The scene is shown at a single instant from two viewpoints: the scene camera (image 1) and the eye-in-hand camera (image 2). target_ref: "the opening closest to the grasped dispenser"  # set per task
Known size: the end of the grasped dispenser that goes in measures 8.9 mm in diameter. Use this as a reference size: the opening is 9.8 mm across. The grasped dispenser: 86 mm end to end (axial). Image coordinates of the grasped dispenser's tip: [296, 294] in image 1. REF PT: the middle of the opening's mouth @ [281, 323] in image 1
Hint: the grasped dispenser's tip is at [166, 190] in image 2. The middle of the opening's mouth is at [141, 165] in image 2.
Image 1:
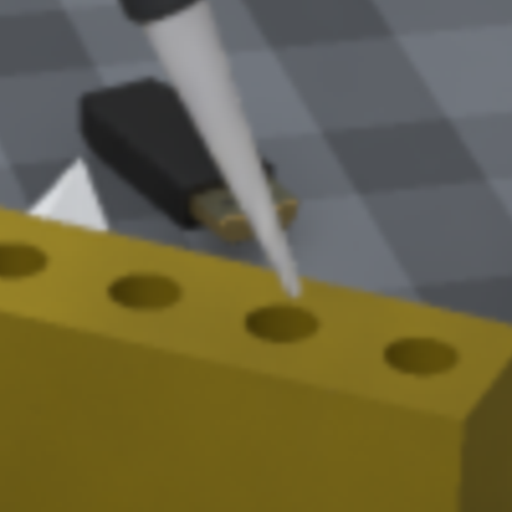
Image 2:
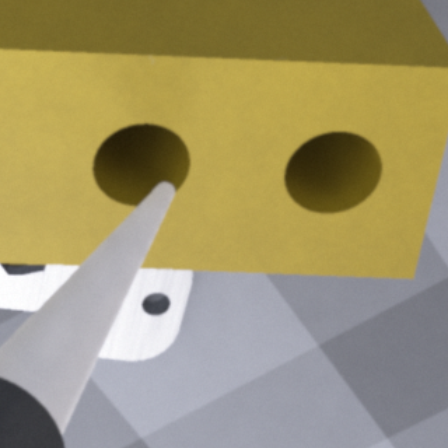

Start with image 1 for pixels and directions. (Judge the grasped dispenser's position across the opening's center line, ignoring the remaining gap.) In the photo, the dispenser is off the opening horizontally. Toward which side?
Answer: The right side

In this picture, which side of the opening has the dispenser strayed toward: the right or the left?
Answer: It has strayed toward the right.

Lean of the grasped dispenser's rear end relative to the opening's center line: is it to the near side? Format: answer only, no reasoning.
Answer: No

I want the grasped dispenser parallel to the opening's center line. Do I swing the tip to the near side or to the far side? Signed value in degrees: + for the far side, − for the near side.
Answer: 11

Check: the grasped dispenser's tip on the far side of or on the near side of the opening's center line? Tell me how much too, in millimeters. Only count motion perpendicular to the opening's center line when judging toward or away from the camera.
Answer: Near side, 0.5 mm

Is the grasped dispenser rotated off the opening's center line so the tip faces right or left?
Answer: Right

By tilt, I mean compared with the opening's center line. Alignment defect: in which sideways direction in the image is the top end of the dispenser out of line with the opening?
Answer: Left
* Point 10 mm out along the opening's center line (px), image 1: [284, 255]
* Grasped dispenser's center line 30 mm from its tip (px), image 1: [205, 83]
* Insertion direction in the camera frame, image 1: [-0.02, 0.78, 0.62]
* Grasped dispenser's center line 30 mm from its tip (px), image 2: [51, 356]
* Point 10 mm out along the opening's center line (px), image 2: [155, 221]
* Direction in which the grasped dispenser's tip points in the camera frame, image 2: [0.45, -0.40, 0.80]
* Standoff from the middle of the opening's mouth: 4.7 mm
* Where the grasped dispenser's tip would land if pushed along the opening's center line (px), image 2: [159, 164]
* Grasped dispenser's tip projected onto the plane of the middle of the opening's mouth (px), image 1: [295, 326]
